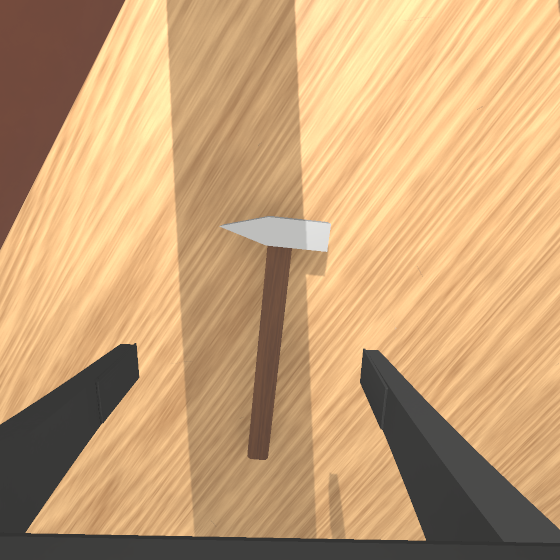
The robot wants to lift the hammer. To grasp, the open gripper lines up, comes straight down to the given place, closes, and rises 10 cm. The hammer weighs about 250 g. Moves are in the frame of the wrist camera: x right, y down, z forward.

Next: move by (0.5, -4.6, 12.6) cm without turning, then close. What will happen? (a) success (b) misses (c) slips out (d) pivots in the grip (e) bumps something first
a
